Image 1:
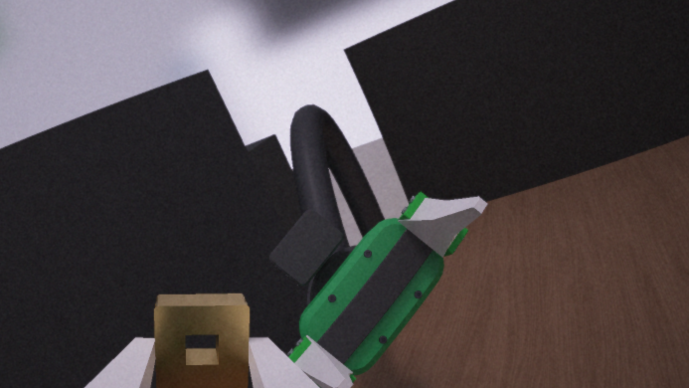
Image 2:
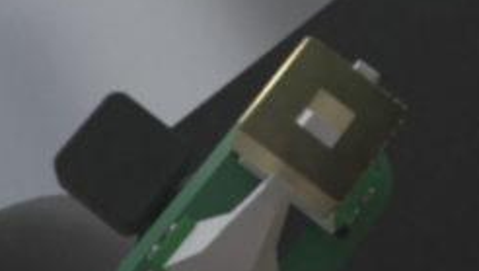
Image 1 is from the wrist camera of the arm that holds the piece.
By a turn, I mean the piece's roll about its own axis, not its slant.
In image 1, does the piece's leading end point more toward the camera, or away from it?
away
